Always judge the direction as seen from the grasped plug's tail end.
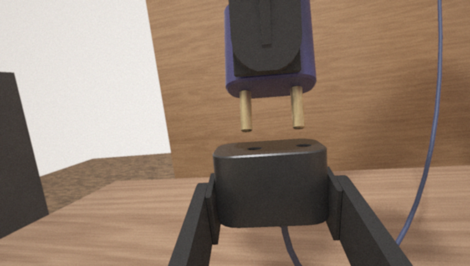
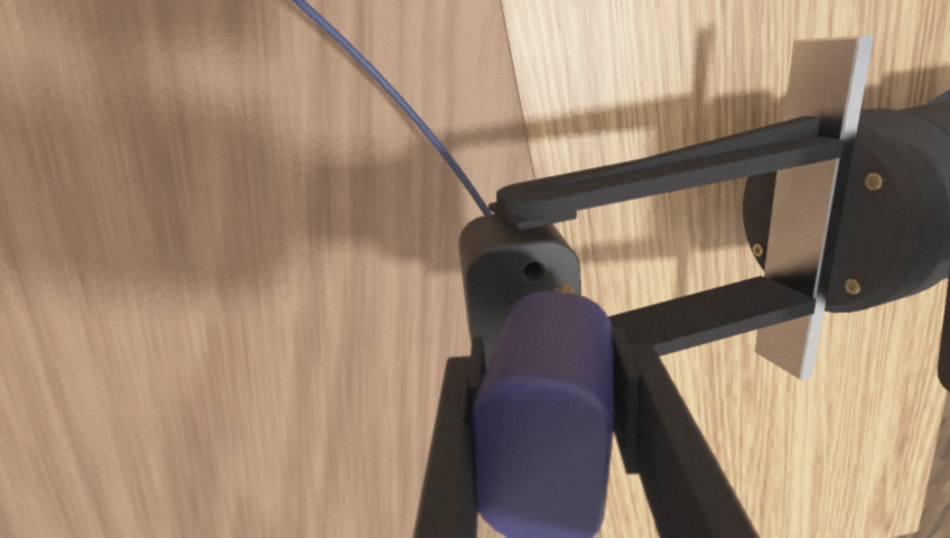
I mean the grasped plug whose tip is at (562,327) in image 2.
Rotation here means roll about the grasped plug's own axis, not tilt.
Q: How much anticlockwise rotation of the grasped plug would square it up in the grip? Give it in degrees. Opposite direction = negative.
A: 5.1
